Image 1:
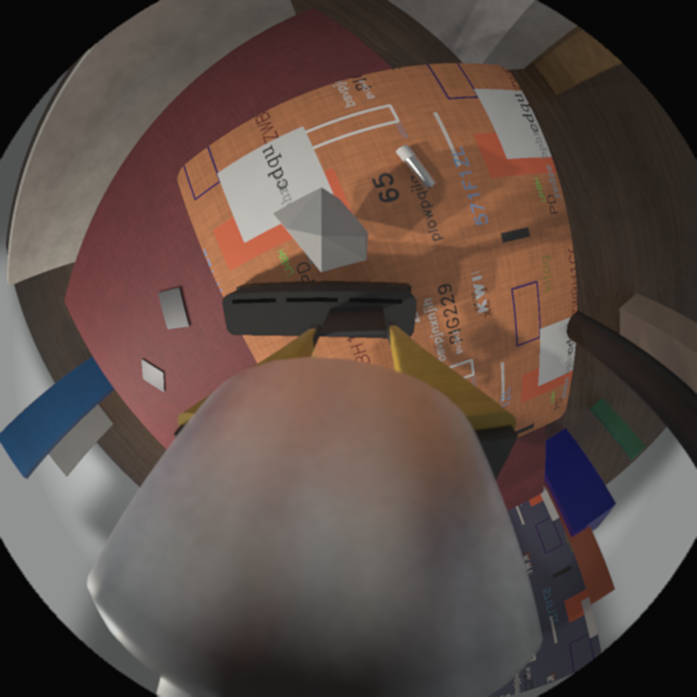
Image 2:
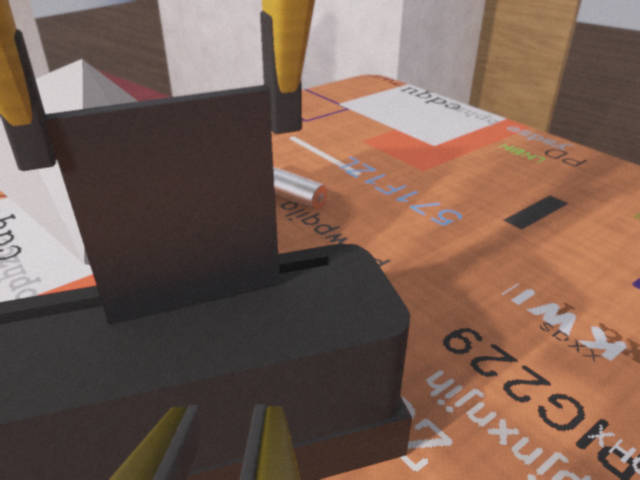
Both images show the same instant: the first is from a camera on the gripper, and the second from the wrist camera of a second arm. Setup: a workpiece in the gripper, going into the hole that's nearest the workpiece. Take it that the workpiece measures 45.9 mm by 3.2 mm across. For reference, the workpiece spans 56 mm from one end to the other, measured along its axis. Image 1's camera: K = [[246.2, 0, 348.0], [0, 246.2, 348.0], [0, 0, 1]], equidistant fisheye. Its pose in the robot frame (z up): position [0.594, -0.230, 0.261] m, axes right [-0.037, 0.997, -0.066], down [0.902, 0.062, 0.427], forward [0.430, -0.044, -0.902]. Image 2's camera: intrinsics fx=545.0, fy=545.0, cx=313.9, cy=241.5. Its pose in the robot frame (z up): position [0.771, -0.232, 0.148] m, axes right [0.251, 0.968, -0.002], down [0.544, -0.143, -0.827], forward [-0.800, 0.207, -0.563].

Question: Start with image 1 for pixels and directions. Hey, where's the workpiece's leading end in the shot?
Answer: x=356, y=308
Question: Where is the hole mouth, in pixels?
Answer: x=375, y=300
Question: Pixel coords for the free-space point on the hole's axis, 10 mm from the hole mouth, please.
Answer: x=376, y=303
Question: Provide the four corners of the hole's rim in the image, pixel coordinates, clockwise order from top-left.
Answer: x=348, y=297, x=402, y=299, x=402, y=304, x=348, y=302
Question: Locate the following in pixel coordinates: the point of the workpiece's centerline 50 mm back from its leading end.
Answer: x=353, y=330
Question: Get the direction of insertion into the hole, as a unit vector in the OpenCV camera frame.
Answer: [0.07, -0.43, 0.90]
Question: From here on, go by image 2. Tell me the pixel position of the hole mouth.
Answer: x=252, y=274
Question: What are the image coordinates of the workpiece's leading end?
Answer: x=197, y=299
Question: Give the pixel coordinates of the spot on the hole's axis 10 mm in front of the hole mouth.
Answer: x=250, y=245
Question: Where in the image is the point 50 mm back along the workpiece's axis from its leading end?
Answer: x=166, y=126
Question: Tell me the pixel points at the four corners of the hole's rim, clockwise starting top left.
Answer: x=168, y=284, x=327, y=255, x=332, y=264, x=169, y=293
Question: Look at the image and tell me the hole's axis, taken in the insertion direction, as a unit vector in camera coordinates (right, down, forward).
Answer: [0.00, 0.83, 0.56]
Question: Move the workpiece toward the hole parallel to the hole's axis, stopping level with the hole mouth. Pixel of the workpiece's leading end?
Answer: x=197, y=301
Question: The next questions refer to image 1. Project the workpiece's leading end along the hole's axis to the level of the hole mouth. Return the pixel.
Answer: x=356, y=308
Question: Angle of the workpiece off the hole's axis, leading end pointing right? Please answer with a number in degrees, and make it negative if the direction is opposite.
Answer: 1
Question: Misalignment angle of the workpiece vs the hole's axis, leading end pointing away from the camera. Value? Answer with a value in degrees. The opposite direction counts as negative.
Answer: -1
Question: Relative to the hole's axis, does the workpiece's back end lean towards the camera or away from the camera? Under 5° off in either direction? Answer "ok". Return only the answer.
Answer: ok
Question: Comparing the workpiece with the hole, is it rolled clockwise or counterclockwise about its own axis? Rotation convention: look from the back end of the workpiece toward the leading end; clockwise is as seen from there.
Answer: counterclockwise
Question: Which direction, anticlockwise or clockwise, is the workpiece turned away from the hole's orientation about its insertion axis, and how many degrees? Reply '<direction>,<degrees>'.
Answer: anticlockwise,4
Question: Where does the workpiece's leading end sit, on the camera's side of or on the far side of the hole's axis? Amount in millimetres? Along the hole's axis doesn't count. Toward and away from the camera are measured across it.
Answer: far side, 7.0 mm
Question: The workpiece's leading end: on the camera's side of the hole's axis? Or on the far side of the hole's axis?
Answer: far side
